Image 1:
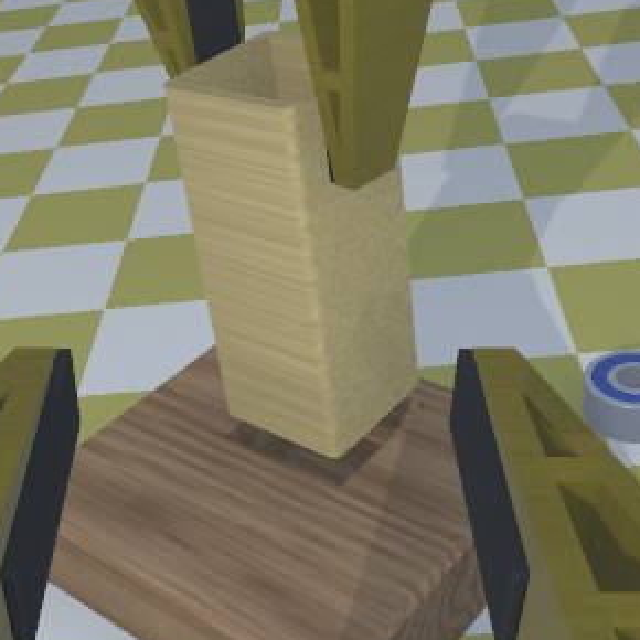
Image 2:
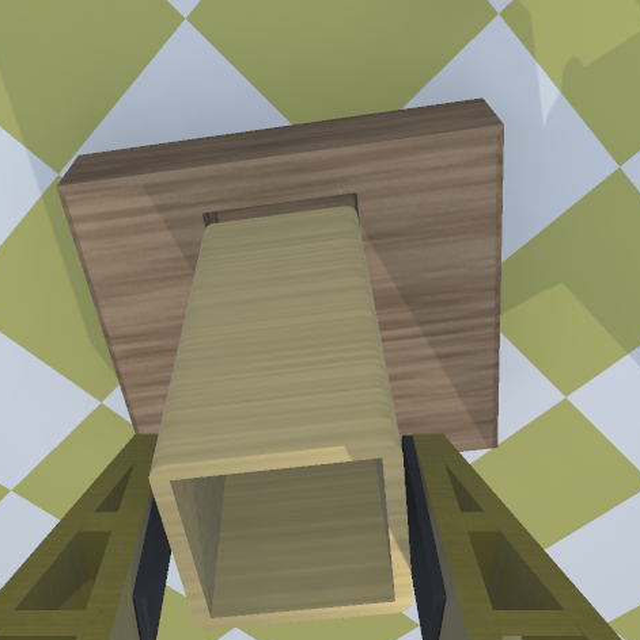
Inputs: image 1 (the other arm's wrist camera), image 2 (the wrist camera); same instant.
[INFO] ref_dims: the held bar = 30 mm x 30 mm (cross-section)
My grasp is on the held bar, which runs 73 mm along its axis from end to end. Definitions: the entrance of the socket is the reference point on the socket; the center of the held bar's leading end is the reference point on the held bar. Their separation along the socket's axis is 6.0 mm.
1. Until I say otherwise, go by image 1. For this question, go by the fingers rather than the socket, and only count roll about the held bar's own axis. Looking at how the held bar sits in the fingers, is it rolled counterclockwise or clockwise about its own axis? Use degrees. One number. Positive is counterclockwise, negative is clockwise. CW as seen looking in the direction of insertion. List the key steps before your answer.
Across its tip, its midline runs from (270, 375) to (381, 419)
Square in the fingers, that would run from (276, 371) to (375, 424)
So it's rolled about 8° counterclockwise
=> 8
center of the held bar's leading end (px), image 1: (323, 396)
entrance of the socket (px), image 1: (326, 419)
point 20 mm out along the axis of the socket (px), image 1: (315, 343)
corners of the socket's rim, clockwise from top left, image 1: (225, 435), (314, 362), (427, 403), (339, 487)
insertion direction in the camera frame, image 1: [0.14, 0.84, 0.52]
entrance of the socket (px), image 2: (289, 273)
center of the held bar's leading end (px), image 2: (289, 284)
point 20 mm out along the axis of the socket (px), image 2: (289, 319)
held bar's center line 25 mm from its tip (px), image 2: (289, 348)
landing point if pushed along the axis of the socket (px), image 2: (289, 271)
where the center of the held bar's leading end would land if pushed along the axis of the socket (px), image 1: (327, 418)
